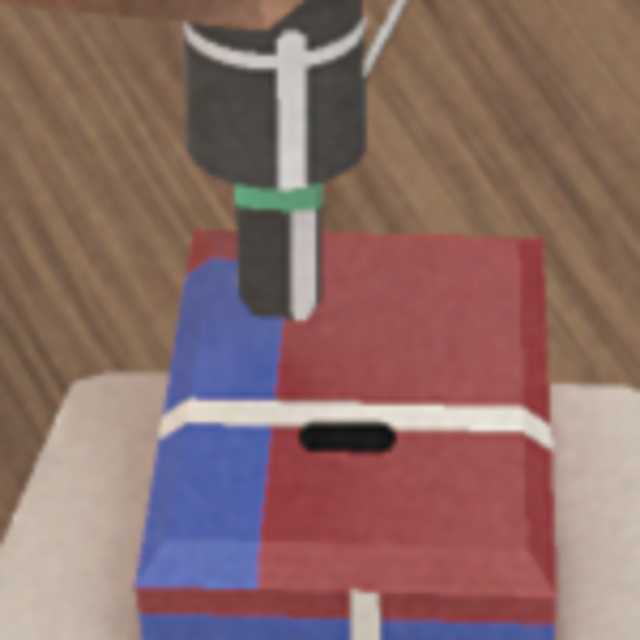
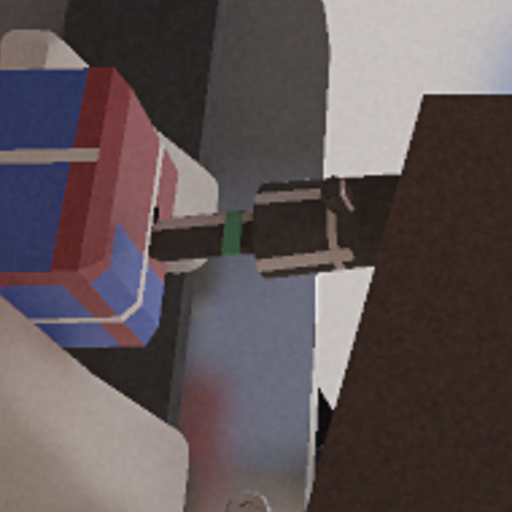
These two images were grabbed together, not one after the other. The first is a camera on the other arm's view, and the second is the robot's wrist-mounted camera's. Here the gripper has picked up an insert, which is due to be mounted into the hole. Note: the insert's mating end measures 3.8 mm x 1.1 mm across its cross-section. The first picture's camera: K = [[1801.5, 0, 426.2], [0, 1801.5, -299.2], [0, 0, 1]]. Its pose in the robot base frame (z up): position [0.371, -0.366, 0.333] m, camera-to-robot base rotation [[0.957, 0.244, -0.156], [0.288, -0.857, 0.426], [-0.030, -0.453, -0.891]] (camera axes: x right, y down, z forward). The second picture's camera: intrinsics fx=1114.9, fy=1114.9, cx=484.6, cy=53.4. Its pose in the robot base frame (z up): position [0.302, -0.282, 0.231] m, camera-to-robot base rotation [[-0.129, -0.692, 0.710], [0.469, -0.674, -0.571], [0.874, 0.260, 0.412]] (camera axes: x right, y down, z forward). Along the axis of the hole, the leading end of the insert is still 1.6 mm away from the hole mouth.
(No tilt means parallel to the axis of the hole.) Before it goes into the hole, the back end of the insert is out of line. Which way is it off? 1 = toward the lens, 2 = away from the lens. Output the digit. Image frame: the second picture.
1

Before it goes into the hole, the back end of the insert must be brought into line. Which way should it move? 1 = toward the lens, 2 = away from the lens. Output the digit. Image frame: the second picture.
2

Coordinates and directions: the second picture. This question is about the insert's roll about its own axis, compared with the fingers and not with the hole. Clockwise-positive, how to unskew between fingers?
+16°

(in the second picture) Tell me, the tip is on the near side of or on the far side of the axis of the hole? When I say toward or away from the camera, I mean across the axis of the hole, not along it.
Near side
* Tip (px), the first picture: (280, 312)
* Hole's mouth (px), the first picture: (347, 436)
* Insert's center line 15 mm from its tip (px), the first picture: (274, 36)
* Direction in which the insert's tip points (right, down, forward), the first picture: [-0.02, 0.91, 0.41]
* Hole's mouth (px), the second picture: (154, 228)
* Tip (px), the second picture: (151, 241)
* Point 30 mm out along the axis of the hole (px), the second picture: (501, 219)
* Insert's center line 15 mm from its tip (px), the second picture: (331, 224)
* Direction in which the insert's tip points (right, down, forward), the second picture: [-0.99, 0.11, 0.13]
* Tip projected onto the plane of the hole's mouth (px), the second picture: (132, 241)
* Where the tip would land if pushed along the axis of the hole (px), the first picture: (281, 334)
